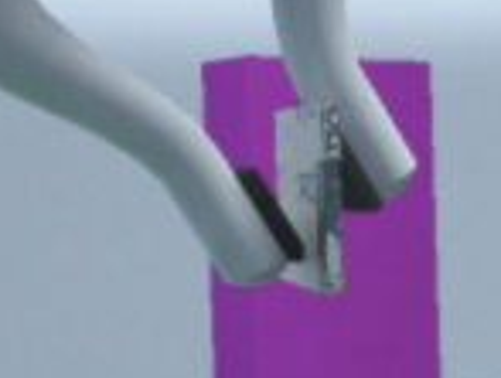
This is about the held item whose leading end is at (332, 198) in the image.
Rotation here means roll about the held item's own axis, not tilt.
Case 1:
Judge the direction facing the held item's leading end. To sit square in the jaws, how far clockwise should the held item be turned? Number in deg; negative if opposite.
-31

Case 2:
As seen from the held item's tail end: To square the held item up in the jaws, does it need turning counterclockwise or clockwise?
Clockwise

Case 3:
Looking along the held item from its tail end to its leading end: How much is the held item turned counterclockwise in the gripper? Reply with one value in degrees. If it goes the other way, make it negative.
31
